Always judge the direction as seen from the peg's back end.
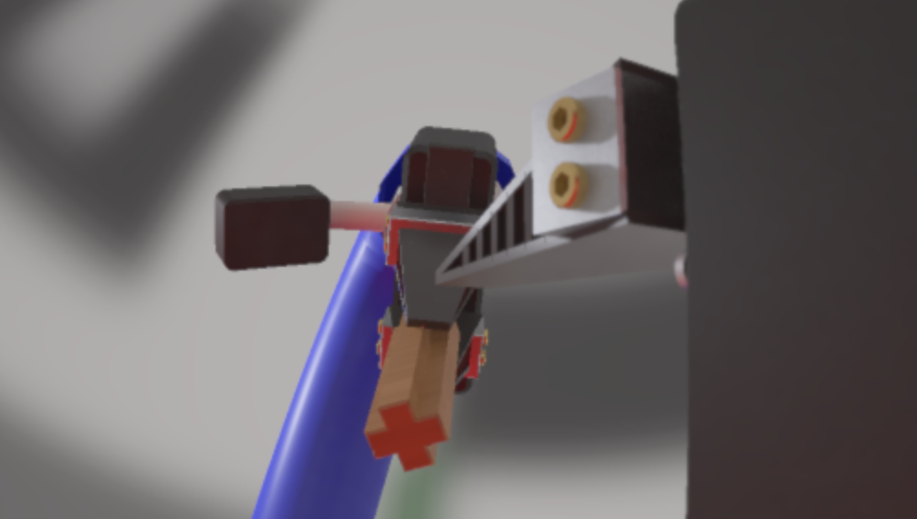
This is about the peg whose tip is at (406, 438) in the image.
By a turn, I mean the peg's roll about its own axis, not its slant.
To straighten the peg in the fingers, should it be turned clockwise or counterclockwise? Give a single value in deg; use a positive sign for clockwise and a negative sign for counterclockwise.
-24
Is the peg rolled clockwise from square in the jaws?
yes
